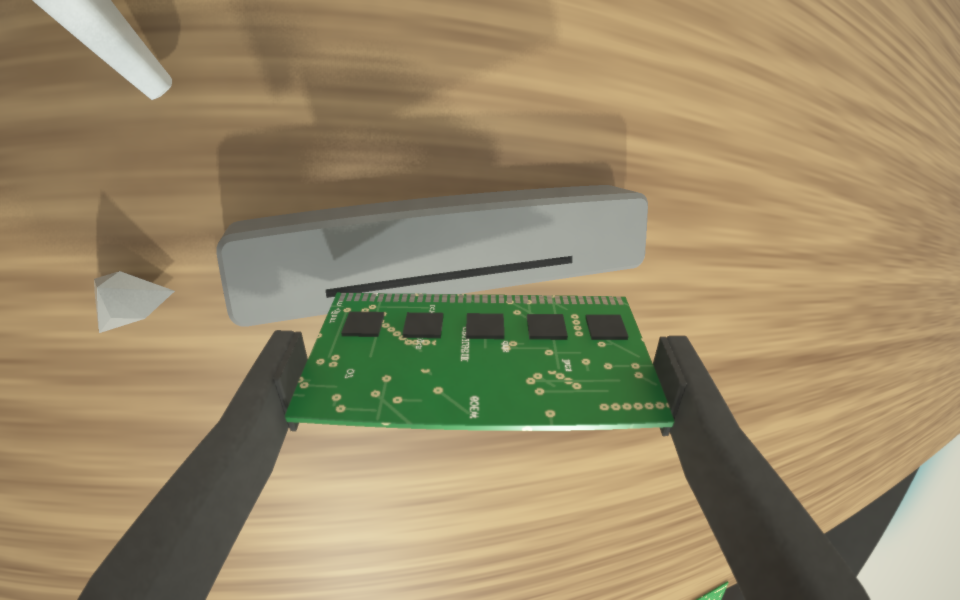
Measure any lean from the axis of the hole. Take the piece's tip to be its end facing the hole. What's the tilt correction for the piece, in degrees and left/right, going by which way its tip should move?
20° left
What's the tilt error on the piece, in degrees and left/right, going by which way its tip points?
20° right
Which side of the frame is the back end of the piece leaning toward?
Left
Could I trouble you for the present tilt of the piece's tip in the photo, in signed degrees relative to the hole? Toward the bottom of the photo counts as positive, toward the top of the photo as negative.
-13°
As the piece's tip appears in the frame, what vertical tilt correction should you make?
Tip tilted down
